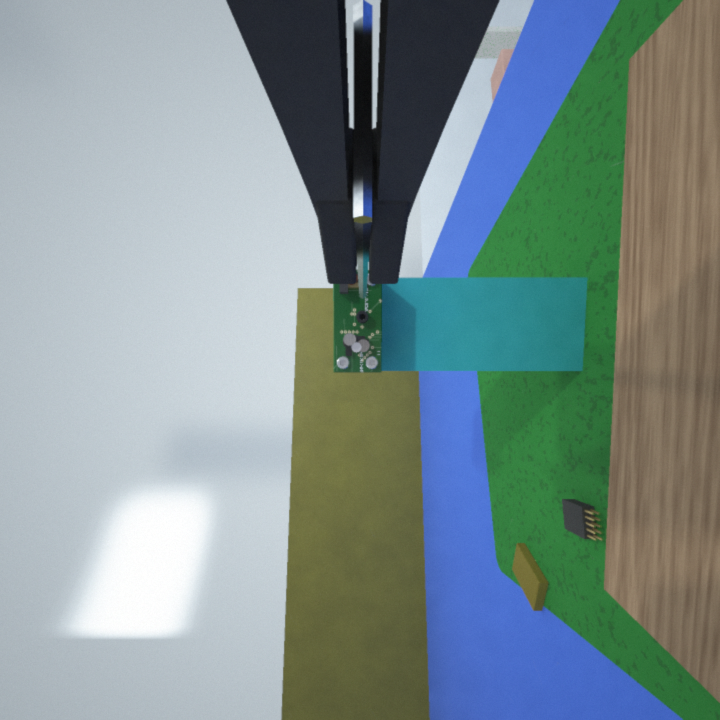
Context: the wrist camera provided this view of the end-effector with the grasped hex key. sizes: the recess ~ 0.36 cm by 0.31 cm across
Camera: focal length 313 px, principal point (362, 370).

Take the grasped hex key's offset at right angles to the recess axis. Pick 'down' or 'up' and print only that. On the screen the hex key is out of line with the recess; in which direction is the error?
up

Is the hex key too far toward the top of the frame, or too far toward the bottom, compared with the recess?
Too far toward the top
